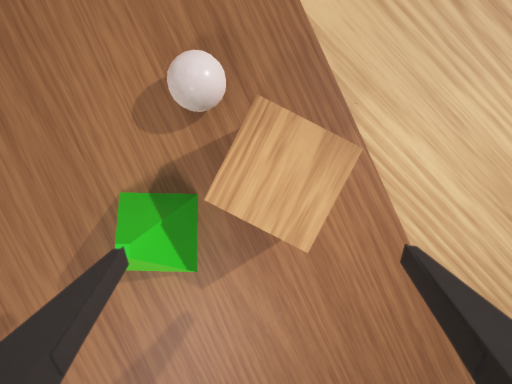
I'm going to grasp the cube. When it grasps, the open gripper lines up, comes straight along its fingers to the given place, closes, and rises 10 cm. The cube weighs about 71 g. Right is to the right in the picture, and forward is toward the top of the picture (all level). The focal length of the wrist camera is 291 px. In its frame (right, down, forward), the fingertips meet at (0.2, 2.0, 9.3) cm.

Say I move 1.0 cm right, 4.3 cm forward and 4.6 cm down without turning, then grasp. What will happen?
It's held firmly, and lifts cleanly.
